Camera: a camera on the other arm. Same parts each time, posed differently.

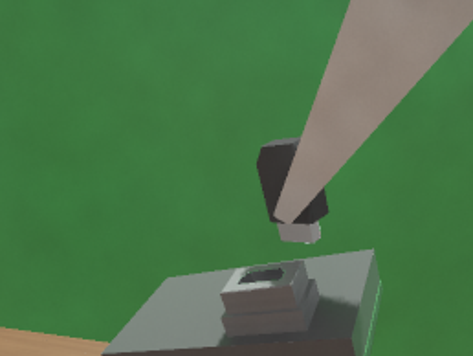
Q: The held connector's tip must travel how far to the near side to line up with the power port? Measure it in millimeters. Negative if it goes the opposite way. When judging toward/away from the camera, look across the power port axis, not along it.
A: 23.1
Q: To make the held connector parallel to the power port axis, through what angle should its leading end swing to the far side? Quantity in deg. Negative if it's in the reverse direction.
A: 0.4

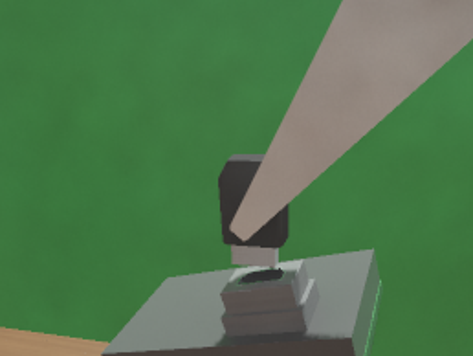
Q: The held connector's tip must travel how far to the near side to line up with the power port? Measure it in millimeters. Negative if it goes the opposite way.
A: 4.7
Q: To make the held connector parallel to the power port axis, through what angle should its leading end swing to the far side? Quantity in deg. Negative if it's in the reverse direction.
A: -4.8

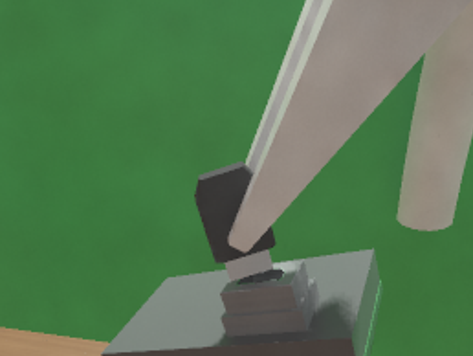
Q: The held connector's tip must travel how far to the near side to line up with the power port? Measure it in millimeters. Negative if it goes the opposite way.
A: 1.7
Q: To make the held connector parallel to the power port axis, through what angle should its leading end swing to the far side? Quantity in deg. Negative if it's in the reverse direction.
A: -0.7

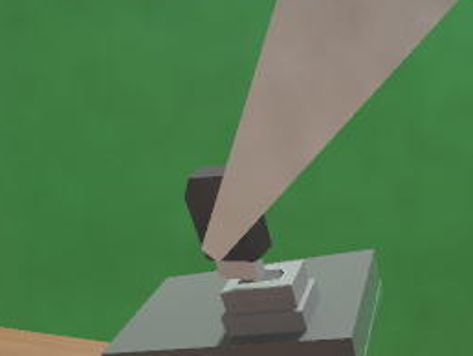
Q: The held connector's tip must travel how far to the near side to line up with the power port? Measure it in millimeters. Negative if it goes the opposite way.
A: -6.0
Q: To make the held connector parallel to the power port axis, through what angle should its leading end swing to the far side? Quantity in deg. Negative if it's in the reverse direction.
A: -5.9

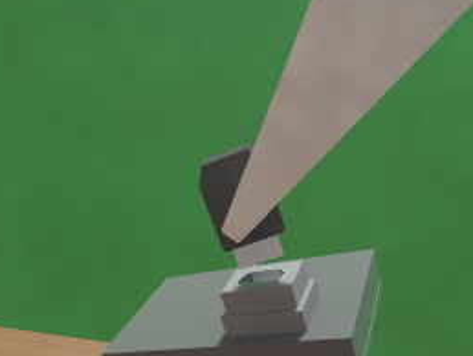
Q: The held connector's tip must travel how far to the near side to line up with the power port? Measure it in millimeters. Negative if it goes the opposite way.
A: -2.5
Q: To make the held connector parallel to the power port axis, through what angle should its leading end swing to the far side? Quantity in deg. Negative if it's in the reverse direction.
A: -0.6

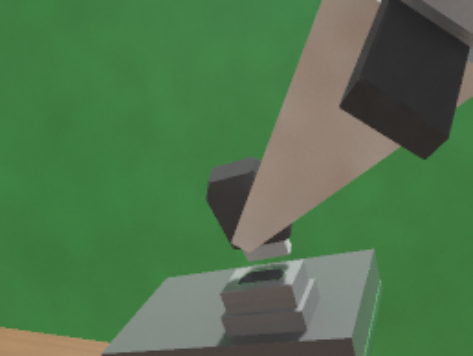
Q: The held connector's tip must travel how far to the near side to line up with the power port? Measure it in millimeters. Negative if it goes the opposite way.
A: 8.3
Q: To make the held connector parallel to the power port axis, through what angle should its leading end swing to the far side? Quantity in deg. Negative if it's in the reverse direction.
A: -19.4
